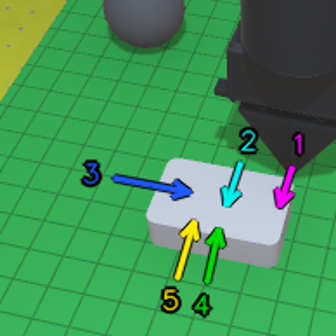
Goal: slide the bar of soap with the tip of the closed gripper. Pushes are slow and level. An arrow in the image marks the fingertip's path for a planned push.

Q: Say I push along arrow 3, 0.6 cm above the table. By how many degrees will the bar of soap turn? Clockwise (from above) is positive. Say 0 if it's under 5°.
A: 9

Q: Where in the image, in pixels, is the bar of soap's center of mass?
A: (222, 211)

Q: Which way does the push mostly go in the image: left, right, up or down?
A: right
